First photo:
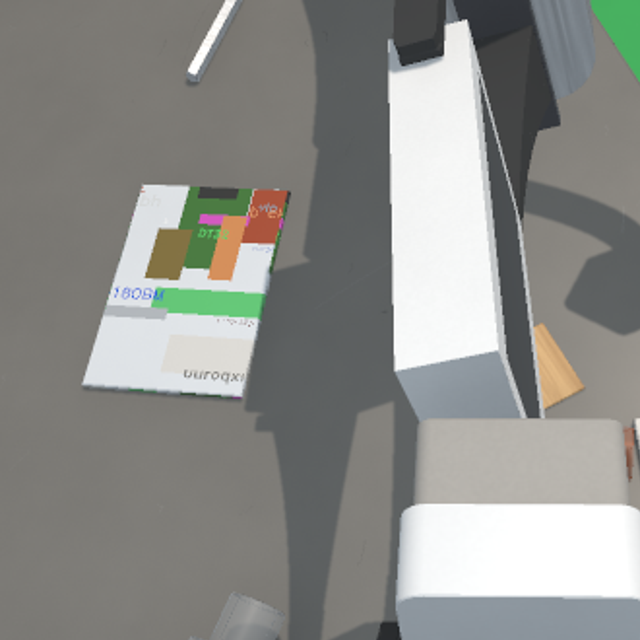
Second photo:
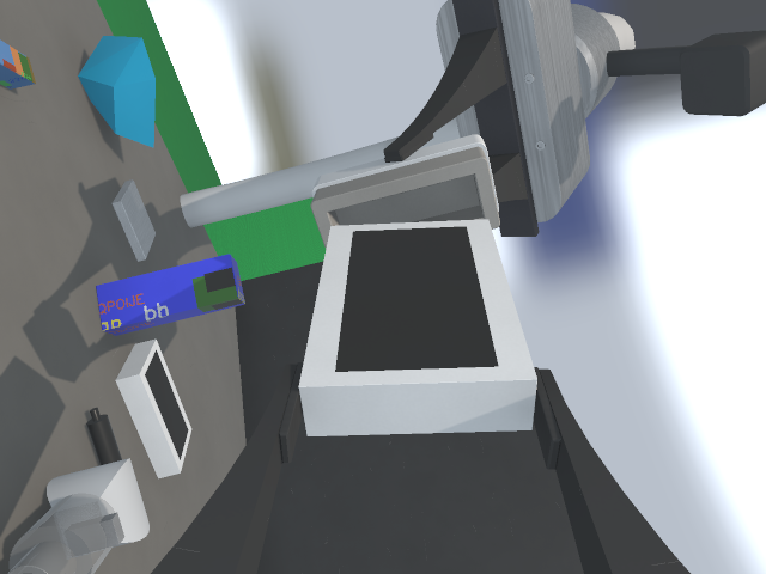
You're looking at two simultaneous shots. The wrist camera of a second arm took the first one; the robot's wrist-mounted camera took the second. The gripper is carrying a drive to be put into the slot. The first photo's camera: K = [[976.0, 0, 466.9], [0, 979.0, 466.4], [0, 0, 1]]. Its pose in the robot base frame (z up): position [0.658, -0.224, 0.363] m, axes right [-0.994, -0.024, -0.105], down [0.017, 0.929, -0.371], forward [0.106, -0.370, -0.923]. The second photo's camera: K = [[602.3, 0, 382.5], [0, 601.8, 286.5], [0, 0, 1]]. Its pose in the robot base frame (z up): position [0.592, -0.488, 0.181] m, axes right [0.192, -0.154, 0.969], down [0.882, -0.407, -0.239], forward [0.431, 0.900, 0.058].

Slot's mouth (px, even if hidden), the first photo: (514, 537)
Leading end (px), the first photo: (486, 457)
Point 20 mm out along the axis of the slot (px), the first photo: (513, 438)
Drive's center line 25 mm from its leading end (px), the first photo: (477, 347)
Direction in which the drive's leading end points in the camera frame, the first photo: [0.06, 0.83, -0.55]
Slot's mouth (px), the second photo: (405, 215)
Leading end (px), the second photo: (409, 243)
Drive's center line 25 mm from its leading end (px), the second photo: (411, 279)
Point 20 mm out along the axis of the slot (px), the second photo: (405, 236)
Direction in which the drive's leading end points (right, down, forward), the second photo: [0.01, -0.53, 0.85]
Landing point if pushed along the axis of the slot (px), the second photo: (409, 226)
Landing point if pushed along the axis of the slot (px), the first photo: (485, 536)
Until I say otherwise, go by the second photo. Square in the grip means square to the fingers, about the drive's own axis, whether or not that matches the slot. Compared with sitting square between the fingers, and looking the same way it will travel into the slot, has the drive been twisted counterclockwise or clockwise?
counterclockwise
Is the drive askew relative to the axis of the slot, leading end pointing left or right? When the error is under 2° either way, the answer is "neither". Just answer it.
neither
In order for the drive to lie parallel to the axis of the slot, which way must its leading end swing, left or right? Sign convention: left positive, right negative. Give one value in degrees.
-1
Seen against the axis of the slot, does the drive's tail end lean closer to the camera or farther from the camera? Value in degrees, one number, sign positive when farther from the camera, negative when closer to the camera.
4
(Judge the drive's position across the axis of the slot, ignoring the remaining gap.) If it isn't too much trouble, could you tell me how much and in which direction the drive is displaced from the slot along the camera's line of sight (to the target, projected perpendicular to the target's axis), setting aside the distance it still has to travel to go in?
4.5 mm away from the camera
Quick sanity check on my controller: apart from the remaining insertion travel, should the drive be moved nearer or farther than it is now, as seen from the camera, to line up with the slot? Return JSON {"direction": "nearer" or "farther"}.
{"direction": "nearer"}
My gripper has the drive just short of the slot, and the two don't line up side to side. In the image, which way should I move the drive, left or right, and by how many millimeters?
Left, 1.5 mm
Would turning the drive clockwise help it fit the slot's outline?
No.
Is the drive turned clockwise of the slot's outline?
Yes.
